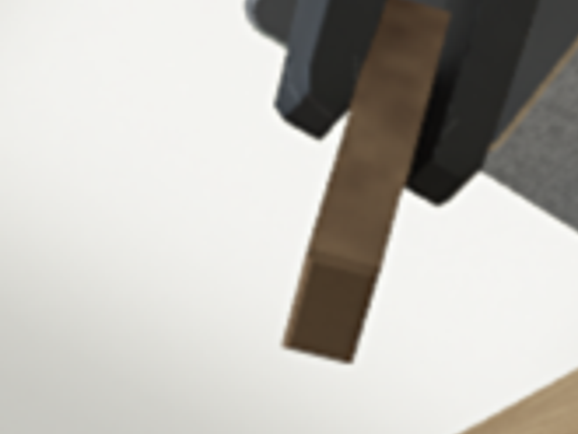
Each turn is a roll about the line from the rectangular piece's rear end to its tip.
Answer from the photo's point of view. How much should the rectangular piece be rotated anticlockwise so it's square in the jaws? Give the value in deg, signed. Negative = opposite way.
-20
